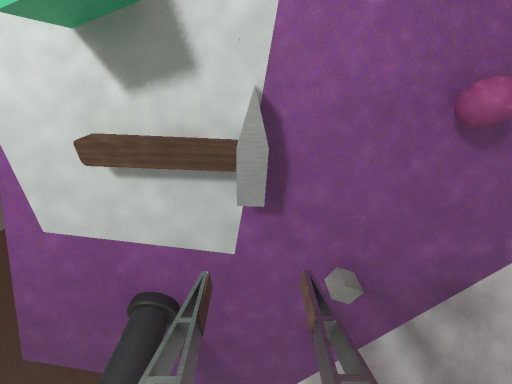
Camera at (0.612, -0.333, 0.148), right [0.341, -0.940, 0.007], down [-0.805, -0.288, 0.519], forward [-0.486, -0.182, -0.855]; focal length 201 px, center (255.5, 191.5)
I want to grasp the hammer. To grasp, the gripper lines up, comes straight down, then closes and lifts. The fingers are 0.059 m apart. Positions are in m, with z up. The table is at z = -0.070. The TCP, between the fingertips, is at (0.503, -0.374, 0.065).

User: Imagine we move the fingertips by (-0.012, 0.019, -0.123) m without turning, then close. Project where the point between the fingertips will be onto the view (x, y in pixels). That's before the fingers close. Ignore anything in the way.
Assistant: (236, 189)

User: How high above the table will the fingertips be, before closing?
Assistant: 0.012 m

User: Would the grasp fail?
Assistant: Yes

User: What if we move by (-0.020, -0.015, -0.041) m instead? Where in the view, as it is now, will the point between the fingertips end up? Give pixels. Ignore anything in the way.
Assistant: (264, 254)

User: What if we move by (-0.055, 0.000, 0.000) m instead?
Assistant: (232, 319)

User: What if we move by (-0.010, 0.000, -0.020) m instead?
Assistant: (251, 263)

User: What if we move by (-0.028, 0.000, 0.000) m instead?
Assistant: (242, 302)
